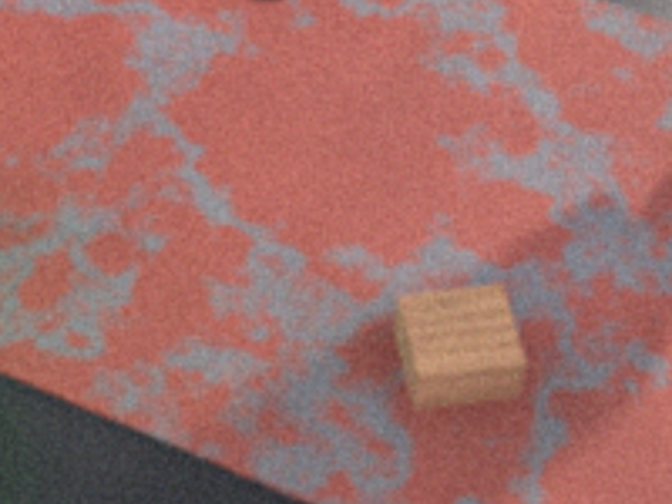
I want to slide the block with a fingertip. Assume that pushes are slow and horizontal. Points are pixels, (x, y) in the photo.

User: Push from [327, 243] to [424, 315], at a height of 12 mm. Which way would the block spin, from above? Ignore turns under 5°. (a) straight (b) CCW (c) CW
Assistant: b
